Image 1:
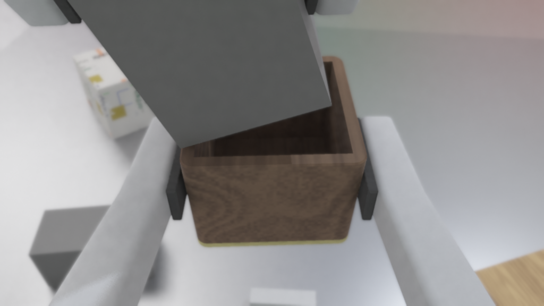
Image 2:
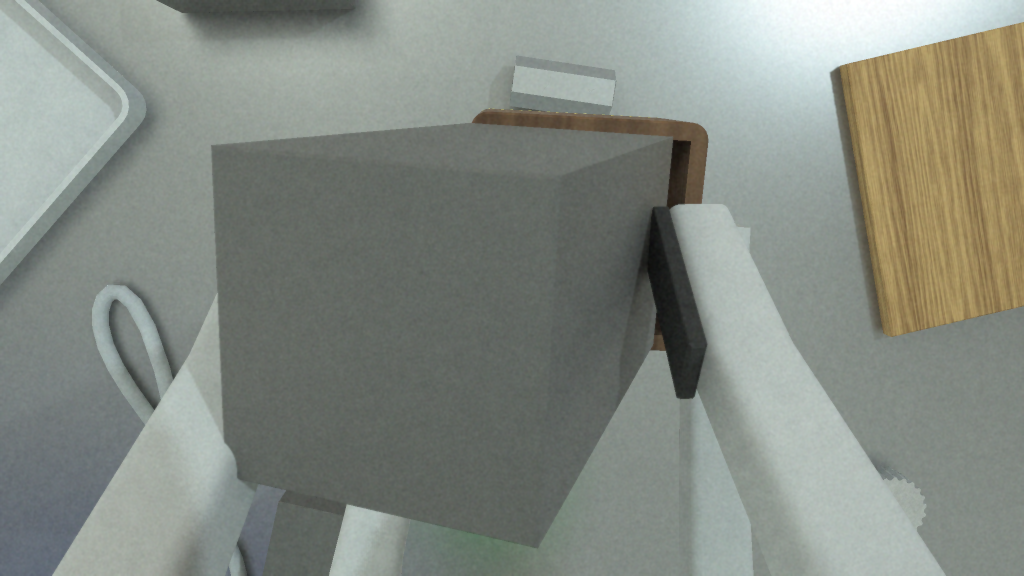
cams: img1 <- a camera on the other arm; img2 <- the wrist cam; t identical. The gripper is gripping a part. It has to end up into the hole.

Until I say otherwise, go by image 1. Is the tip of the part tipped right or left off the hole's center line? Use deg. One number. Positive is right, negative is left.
+19.7

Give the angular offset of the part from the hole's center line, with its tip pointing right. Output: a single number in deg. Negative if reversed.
+19.7

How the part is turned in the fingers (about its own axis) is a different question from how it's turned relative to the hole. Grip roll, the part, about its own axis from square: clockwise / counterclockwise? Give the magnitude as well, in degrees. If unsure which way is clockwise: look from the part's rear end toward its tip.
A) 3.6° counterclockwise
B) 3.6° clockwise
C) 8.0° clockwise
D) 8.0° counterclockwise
B

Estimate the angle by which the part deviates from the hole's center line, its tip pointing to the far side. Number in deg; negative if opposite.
+1.3

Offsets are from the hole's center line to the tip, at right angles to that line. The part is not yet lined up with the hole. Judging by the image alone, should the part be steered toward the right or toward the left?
Toward the right

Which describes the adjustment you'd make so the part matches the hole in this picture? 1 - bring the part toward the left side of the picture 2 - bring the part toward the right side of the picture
2

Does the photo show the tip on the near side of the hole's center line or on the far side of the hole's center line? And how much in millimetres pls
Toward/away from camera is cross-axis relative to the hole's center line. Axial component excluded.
Far side, 2 mm
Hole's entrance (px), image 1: [271, 103]
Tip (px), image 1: [252, 78]
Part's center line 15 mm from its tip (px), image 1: [228, 29]
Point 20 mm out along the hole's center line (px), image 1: [271, 36]
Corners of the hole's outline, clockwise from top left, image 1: [205, 63], [332, 61], [353, 153], [193, 157]
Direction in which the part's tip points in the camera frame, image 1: [0.33, 0.63, 0.71]
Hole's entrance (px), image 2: [582, 236]
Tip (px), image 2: [561, 232]
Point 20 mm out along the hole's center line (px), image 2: [594, 256]
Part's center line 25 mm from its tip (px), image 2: [517, 258]
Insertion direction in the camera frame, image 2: [-0.02, -0.23, 0.97]
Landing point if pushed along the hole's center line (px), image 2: [558, 226]
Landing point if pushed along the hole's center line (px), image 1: [253, 100]
